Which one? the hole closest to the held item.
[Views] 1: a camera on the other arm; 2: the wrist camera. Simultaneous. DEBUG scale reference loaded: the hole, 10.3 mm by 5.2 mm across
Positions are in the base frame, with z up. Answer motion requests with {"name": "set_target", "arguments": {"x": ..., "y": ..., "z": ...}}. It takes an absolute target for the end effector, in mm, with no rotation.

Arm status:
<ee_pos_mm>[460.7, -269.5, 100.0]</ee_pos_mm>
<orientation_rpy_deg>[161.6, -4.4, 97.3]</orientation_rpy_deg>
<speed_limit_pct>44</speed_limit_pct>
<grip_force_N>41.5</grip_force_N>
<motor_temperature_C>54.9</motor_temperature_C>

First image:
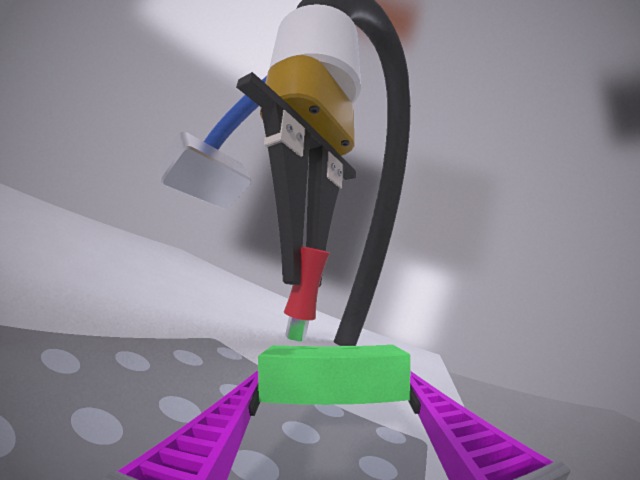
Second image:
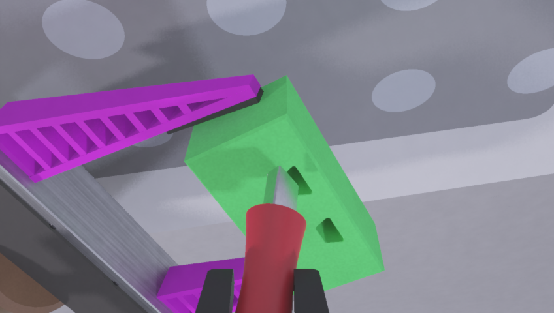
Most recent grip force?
41.5 N
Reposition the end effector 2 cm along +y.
{"name": "set_target", "arguments": {"x": 460.7, "y": -249.5, "z": 100.0}}
